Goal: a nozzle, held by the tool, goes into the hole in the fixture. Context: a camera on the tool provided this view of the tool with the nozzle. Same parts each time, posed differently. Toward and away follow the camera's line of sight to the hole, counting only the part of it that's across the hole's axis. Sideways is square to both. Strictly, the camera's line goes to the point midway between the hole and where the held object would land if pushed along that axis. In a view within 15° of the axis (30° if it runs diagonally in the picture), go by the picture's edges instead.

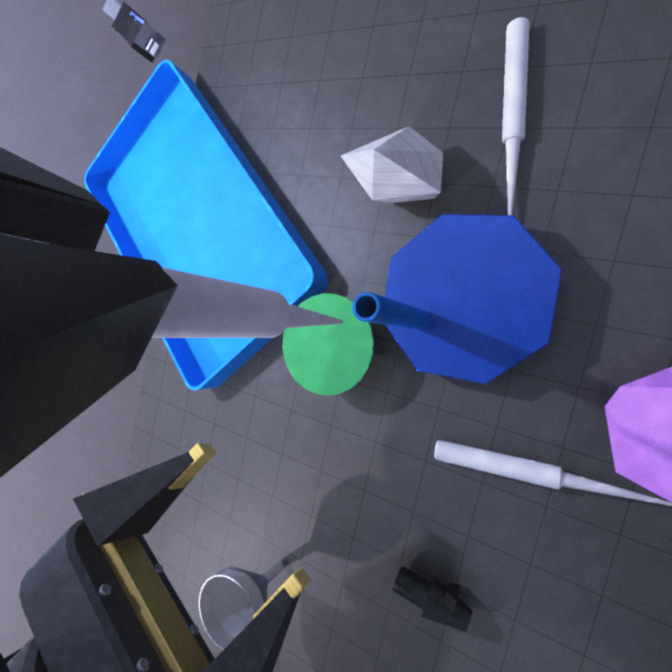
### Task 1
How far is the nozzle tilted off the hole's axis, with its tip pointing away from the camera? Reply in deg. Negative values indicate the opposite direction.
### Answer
4
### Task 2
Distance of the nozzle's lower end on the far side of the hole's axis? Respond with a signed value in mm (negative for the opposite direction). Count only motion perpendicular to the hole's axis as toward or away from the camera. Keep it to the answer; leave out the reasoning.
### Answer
4
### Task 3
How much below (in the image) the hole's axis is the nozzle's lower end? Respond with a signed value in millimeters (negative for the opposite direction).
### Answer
7
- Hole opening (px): (365,306)
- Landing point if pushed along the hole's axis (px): (353,323)
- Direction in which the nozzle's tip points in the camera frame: [0.39, 0.01, 0.92]

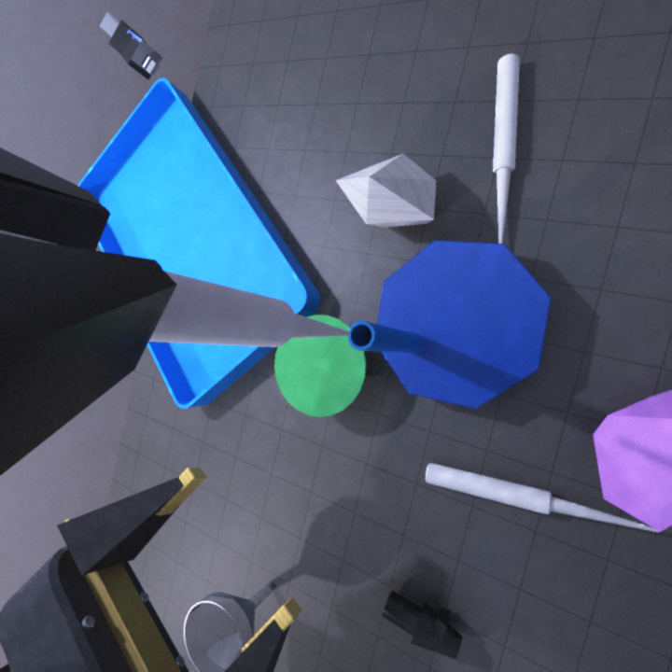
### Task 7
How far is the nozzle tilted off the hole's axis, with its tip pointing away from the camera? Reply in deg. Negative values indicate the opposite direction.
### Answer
0
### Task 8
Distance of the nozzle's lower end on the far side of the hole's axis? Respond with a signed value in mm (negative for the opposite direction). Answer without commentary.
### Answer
0
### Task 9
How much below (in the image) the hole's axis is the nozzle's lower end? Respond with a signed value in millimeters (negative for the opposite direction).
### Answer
0
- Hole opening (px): (361,335)
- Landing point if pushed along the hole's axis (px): (361,335)
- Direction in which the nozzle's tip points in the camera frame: [0.42, 0.05, 0.91]

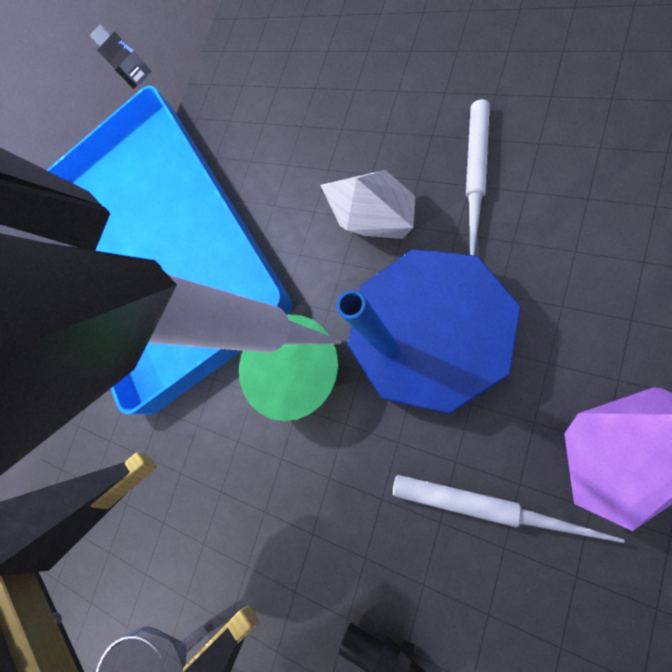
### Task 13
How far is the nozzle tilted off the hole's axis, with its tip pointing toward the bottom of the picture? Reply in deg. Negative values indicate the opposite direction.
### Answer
-7
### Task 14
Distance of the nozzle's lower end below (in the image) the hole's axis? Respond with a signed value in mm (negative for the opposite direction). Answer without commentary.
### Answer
15
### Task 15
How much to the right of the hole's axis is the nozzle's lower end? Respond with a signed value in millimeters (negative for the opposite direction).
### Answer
-4
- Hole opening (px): (350,304)
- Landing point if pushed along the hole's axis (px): (342,343)
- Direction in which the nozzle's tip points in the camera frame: [0.38, 0.08, 0.92]

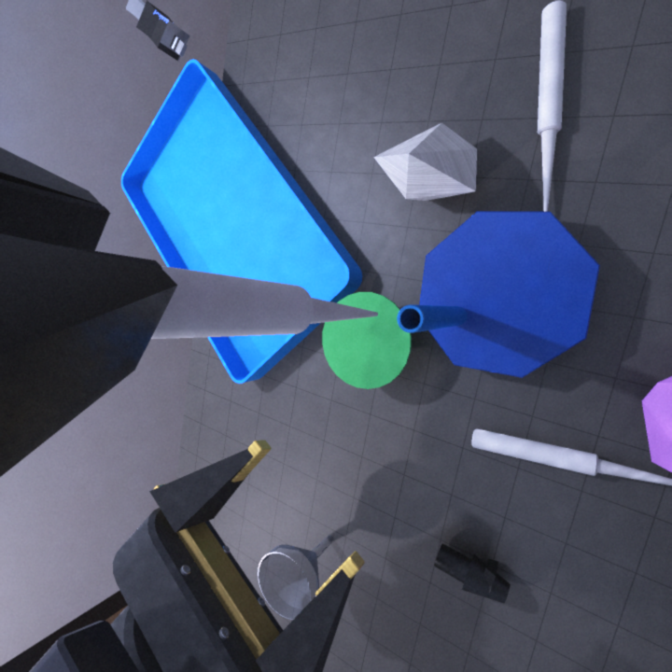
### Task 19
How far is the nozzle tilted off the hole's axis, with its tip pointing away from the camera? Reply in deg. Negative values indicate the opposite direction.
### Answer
-1
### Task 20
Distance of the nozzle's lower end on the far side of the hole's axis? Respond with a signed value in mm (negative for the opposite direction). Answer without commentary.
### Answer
2
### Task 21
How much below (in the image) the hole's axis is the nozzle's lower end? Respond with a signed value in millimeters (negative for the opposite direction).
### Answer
-2
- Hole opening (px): (410,318)
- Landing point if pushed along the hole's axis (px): (404,313)
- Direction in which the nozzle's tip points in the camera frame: [0.51, -0.02, 0.86]

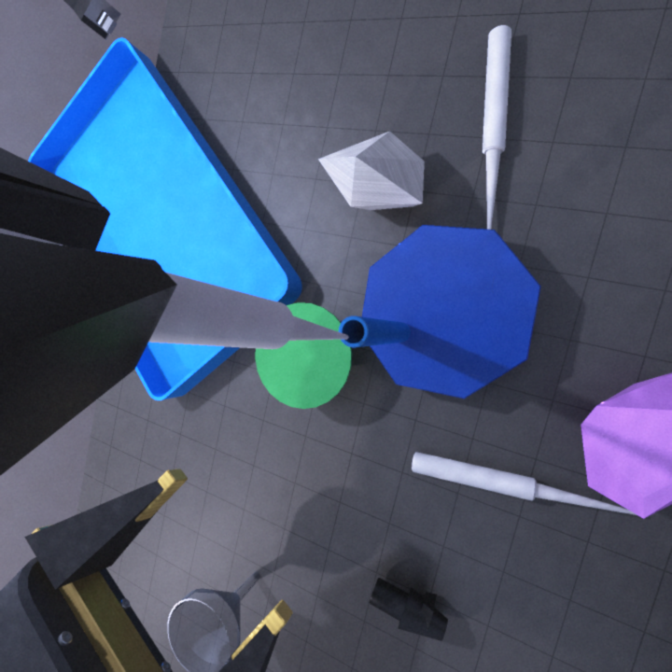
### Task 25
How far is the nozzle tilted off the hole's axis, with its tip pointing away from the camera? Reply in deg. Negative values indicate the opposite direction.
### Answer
-3
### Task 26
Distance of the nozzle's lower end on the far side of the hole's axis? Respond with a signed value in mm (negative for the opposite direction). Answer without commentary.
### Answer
2
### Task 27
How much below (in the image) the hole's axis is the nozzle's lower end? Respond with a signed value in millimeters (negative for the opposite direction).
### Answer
2
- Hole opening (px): (353,331)
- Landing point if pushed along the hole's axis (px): (348,336)
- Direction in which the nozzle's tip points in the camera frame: [0.41, 0.06, 0.91]

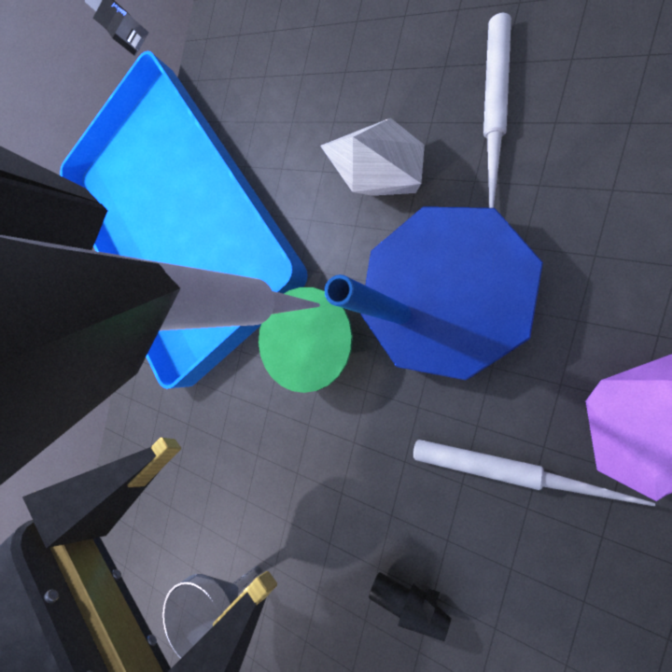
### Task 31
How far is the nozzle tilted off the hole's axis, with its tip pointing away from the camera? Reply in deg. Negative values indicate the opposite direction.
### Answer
9
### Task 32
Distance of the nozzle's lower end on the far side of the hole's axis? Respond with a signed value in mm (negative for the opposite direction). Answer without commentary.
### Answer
6
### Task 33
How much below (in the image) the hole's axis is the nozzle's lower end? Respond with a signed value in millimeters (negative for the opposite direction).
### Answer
8
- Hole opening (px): (338,290)
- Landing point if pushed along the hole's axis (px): (319,305)
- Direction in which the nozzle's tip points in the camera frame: [0.30, -0.06, 0.95]

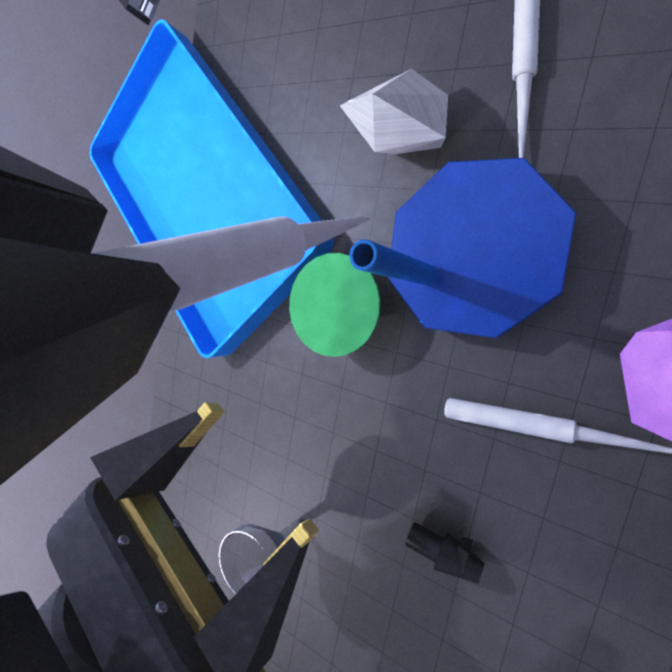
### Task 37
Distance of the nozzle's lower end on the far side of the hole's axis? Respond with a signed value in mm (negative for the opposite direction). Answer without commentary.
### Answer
-2
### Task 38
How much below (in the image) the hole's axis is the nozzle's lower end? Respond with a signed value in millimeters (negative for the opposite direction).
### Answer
-13
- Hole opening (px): (362,254)
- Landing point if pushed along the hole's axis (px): (380,224)
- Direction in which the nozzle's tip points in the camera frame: [0.48, -0.36, 0.80]

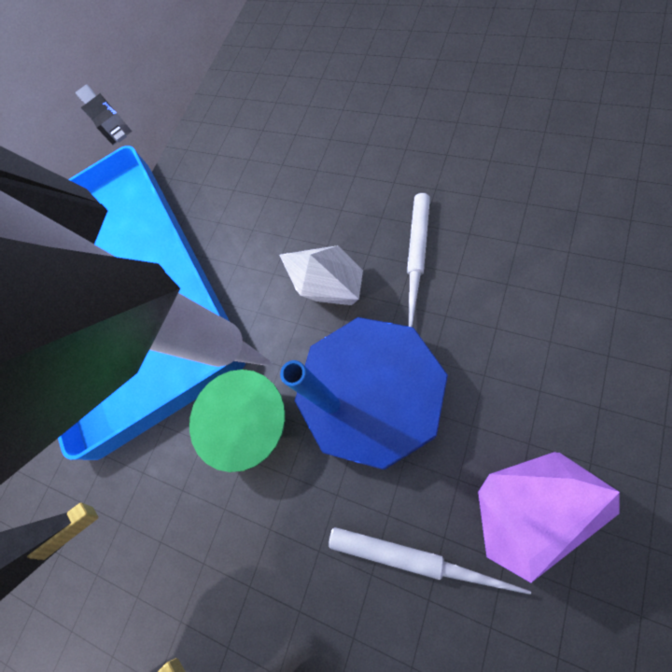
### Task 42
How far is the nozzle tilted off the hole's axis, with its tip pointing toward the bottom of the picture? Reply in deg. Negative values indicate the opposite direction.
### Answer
-8
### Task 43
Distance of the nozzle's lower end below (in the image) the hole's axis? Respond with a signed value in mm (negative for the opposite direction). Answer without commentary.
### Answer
2
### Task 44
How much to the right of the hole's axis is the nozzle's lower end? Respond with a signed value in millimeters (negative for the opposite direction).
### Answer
-1
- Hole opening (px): (292,372)
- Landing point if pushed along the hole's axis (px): (290,378)
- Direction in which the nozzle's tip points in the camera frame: [0.11, 0.18, 0.98]
